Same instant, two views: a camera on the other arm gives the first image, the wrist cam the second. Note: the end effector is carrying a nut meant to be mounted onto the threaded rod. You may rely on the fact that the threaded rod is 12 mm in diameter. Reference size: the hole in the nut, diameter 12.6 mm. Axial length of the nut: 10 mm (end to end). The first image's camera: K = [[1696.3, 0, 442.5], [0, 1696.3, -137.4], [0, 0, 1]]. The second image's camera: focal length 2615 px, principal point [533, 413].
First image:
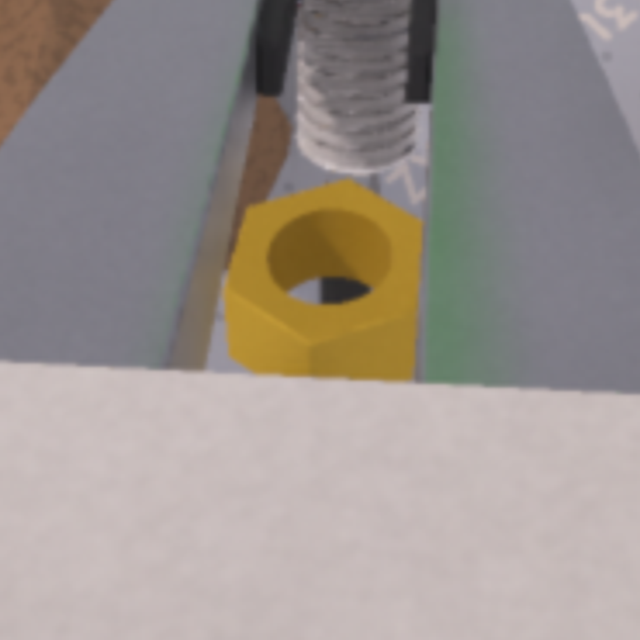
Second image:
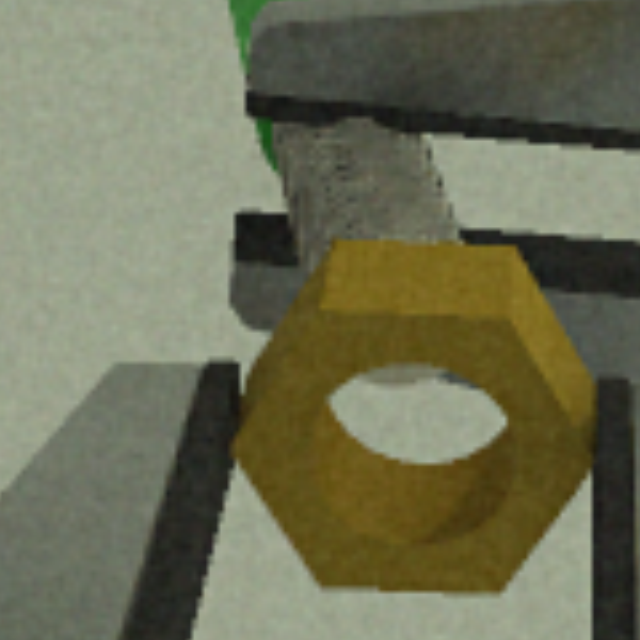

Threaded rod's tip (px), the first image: [357, 141]
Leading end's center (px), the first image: [330, 255]
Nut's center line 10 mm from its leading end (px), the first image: [331, 322]
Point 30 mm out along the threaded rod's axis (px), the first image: [348, 388]
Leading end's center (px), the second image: [422, 377]
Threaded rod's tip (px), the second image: [400, 315]
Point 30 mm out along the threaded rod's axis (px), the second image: [467, 540]
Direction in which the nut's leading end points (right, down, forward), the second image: [0.02, -0.48, 0.88]
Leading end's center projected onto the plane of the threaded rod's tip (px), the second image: [394, 283]
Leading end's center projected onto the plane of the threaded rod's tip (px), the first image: [333, 136]
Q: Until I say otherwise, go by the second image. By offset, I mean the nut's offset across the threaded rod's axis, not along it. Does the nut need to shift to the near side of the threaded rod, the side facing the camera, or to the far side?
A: far
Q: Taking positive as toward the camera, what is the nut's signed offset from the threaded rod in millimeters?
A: +2.5 mm
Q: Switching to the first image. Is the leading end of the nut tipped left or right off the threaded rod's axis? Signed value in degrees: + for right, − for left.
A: -2
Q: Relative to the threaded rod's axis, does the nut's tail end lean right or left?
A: Right
